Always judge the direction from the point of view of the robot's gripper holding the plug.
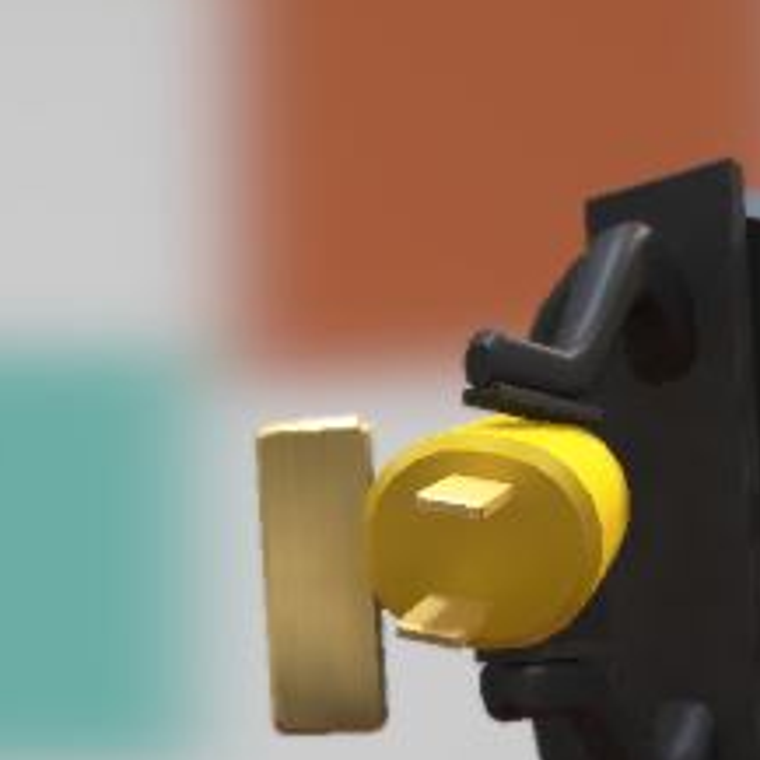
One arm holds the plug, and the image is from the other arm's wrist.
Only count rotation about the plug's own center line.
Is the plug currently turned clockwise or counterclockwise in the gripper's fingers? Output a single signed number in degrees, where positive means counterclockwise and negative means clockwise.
+15
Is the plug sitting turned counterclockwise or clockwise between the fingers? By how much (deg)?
Counterclockwise, 15 degrees
